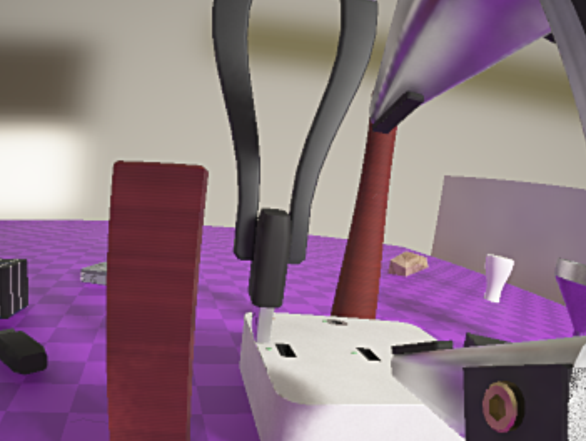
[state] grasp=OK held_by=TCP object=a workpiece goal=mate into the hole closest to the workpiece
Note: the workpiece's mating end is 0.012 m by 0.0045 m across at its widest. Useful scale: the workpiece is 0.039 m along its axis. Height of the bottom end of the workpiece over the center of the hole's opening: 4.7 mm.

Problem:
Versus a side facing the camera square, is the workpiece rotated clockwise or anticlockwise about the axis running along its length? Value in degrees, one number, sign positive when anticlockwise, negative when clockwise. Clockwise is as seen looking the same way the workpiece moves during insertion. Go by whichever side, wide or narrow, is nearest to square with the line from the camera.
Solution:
11
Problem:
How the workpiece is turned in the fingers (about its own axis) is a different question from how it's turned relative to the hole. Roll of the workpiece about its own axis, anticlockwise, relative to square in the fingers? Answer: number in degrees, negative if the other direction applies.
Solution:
0
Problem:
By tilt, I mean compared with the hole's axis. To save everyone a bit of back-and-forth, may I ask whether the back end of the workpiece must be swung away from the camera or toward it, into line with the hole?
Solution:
Away
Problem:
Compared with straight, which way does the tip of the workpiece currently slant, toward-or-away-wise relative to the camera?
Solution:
Away from the camera
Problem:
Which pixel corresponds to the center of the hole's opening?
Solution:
(285, 350)
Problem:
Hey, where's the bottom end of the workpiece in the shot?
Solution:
(260, 335)
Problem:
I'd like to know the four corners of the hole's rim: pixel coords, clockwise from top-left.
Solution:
(274, 343), (289, 343), (297, 357), (281, 356)
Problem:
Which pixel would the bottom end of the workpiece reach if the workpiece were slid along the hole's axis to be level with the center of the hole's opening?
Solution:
(258, 349)
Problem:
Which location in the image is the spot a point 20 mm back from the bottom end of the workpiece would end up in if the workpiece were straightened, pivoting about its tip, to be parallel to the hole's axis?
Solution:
(267, 272)
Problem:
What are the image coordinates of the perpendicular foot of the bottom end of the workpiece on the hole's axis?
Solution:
(287, 336)
